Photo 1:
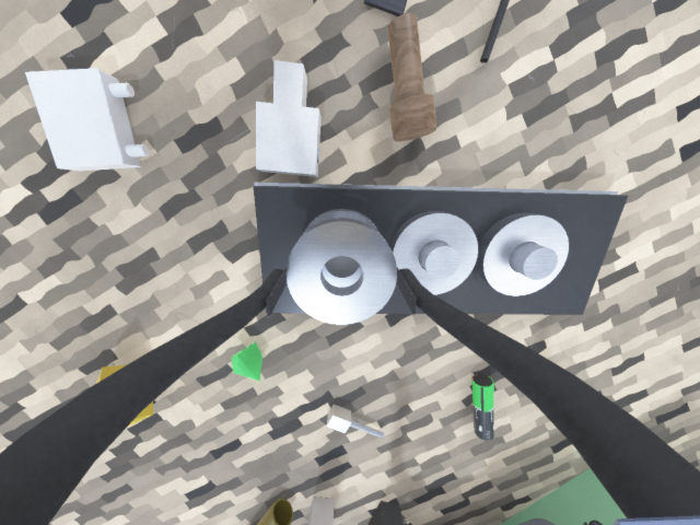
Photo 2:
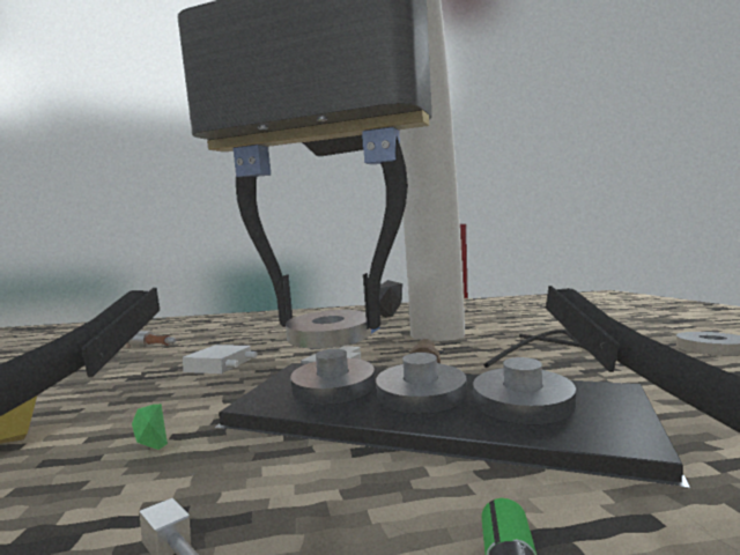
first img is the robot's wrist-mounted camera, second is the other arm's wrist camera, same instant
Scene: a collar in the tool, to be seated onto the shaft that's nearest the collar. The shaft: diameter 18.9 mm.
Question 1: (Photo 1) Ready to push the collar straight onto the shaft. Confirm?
Yes. It's lined up and straight, so guide it straight on.
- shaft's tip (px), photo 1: (342, 261)
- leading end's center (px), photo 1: (342, 269)
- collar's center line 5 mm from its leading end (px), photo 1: (342, 272)
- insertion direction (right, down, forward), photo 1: [-0.03, -0.33, 0.94]
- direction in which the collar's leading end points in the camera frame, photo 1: [-0.03, -0.33, 0.94]
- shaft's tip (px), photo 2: (331, 353)
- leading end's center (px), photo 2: (329, 335)
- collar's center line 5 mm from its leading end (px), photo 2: (328, 327)
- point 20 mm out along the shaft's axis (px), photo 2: (328, 321)
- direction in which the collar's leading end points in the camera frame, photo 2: [0.07, 0.99, 0.15]
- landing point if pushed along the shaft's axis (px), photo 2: (331, 353)
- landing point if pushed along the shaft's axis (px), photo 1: (342, 261)
